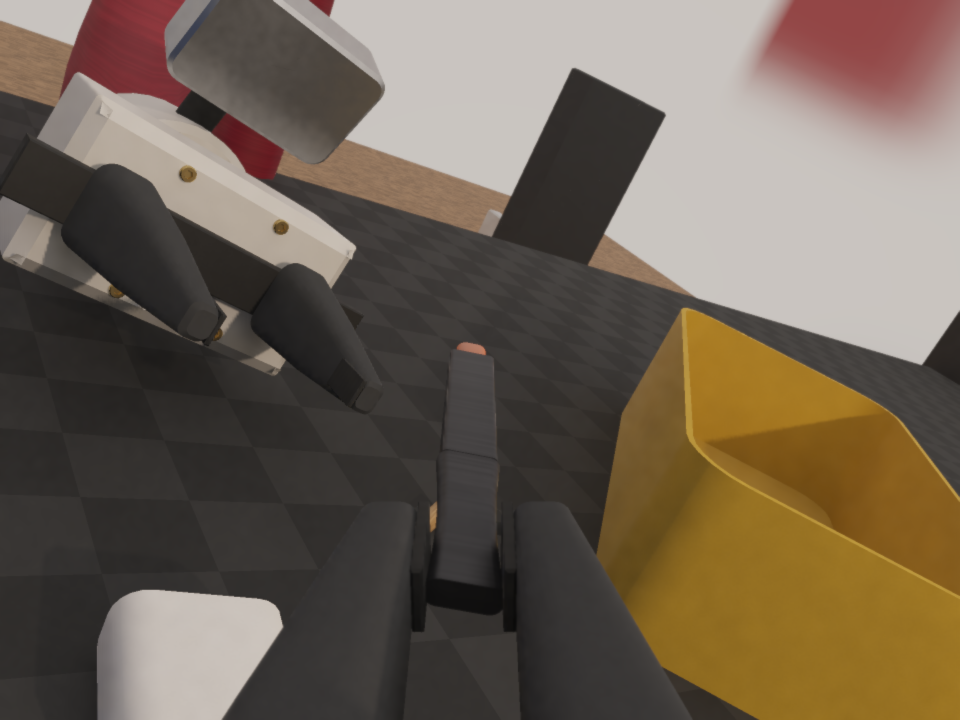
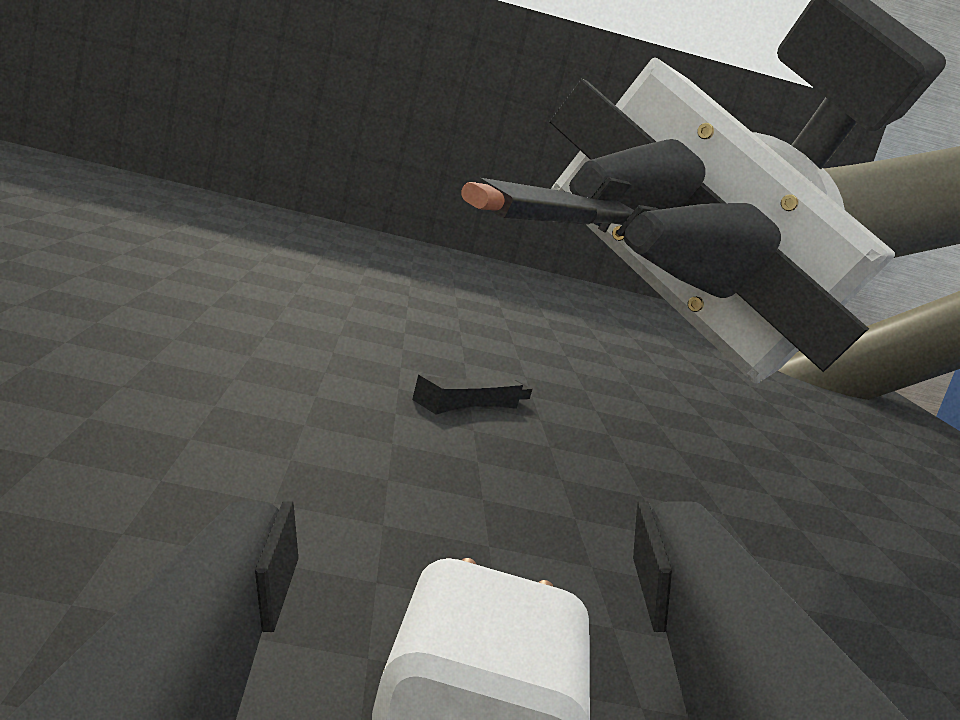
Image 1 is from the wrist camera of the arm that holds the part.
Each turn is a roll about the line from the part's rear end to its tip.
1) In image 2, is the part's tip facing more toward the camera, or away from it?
Toward
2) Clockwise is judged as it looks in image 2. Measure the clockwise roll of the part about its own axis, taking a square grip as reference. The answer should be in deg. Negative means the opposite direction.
-12
